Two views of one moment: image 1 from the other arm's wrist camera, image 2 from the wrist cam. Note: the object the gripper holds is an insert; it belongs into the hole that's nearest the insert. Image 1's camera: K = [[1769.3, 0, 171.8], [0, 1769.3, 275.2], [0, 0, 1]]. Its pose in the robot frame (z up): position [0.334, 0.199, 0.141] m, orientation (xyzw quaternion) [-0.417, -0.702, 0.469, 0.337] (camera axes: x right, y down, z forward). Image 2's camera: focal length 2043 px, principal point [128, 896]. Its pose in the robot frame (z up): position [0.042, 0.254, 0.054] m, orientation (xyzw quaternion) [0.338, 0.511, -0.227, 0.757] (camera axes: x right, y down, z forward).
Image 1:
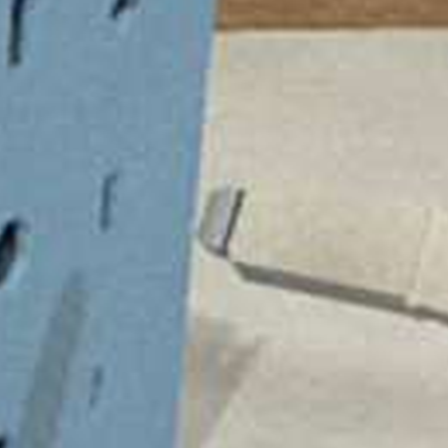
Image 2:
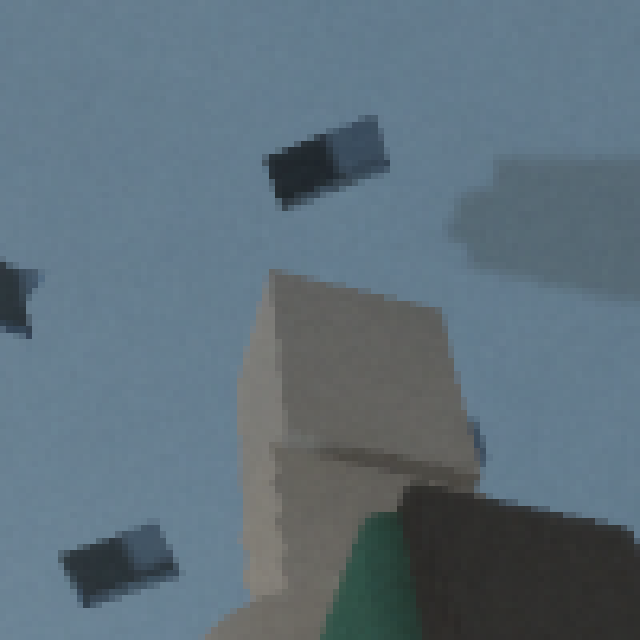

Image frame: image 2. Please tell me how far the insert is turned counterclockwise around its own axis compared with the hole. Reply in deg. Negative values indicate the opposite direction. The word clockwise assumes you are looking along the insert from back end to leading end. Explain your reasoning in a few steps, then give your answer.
Across its leading end, its midline runs from [289, 301] to [373, 321]
Matched to the hole, that would run from [289, 326] to [373, 295]
So it's rolled about 35° clockwise
So: -35

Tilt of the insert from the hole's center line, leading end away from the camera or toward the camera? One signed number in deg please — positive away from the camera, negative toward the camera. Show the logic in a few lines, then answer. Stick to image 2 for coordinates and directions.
If it were straight, the insert would be seen about 26° from end-on
It's seen about 24° from end-on
Its back end leans 26 - 24 = 2° toward the camera, so its leading end points away from the camera
So: 2

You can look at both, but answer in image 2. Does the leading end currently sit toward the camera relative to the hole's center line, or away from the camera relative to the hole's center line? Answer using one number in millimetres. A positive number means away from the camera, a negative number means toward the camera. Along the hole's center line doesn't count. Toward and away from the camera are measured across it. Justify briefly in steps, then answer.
Image 2: leading end at [331, 311], hole at [327, 163]
Image 1: leading end at [205, 218], hole at [110, 203]
Let g be the gap along the axis, d the offset away from image 2's camera, and s the offset to the right in image 2
s ≈ -1.7 mm
In image 2 it looks 10.6 mm out along the axis: 0.39 g + 0.92 d + 0.01 s = 10.6
In image 1 it looks 13.6 mm out along the axis: 0.91 g - 0.41 d + 0.07 s = 13.6
Solving: g = 17.0 mm, d = 4.3 mm
So: 4.3
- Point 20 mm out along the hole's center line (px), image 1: [234, 231]
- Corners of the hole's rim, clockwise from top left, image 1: [105, 176], [120, 169], [115, 230], [100, 238]
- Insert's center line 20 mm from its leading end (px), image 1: [340, 245]
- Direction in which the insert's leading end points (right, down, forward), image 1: [-0.92, -0.20, 0.34]
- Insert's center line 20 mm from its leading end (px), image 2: [349, 431]
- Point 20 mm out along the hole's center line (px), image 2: [347, 271]
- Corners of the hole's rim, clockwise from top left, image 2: [262, 157], [374, 114], [392, 169], [282, 211]
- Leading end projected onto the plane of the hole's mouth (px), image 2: [316, 218]
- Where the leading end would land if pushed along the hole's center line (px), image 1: [98, 195]

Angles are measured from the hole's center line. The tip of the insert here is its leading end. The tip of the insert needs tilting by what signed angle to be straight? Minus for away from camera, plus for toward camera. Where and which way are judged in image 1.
-2°
